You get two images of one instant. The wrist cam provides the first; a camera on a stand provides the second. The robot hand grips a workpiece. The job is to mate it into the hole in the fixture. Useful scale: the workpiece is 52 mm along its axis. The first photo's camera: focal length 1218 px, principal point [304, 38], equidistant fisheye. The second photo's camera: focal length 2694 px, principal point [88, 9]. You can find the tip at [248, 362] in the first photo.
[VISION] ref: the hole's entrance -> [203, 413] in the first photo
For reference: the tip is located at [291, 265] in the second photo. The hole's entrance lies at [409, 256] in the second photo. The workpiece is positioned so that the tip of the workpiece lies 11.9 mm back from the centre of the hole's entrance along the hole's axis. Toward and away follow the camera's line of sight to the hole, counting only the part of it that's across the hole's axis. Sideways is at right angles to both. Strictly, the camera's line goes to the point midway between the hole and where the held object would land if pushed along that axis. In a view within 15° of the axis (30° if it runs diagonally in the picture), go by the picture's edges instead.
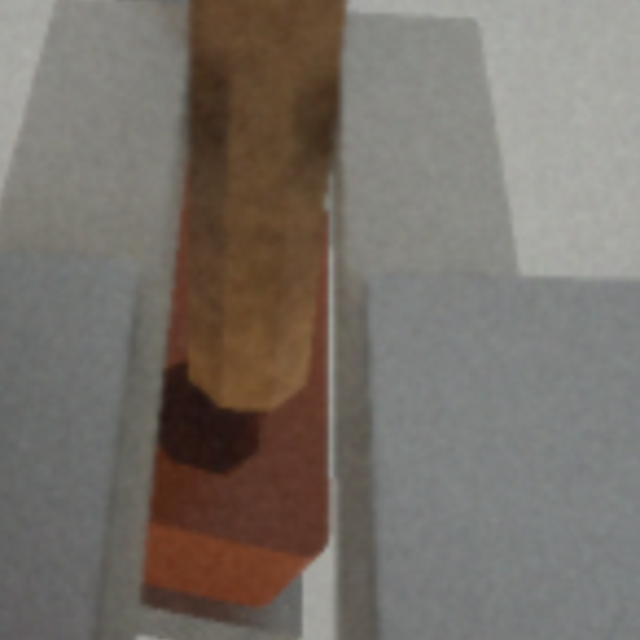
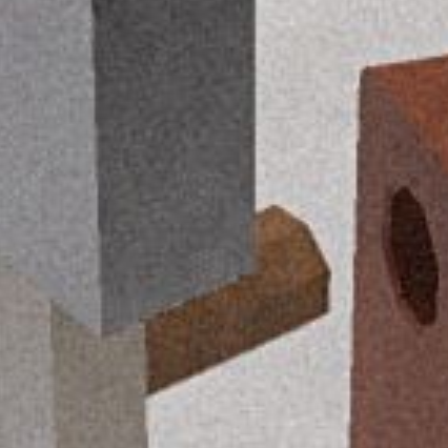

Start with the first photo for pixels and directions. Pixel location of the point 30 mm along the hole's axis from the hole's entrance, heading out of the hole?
[322, 240]
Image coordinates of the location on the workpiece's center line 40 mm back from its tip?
[265, 38]
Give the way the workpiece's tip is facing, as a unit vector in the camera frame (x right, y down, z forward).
[-0.06, 0.79, 0.61]
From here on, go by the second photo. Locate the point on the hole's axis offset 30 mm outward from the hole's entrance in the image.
[111, 308]
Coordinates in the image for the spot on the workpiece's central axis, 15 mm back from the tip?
[166, 320]
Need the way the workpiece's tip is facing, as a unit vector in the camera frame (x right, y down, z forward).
[0.81, -0.29, 0.51]
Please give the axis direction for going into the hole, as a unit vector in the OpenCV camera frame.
[0.96, -0.14, 0.23]
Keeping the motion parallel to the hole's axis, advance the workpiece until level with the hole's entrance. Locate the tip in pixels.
[408, 245]
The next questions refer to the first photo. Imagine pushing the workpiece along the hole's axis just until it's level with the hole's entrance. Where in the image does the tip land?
[206, 422]
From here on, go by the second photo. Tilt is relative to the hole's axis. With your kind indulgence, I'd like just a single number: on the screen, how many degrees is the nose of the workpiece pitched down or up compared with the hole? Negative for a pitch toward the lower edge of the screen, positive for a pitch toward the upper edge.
+12°
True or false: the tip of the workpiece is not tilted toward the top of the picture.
False
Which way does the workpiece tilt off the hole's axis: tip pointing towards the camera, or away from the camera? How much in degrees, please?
away, 17°
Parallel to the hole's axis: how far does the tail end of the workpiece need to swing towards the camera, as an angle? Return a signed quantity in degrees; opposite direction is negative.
-17
